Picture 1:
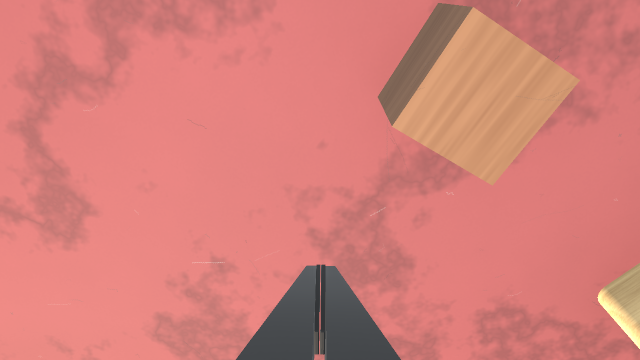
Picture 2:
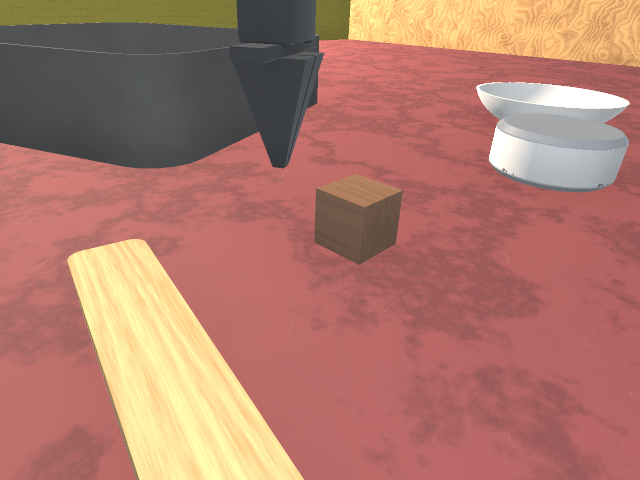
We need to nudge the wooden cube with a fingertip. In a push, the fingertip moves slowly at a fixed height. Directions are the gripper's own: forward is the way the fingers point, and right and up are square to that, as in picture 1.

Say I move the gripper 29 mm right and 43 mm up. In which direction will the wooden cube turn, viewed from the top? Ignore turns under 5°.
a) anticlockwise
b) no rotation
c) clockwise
b
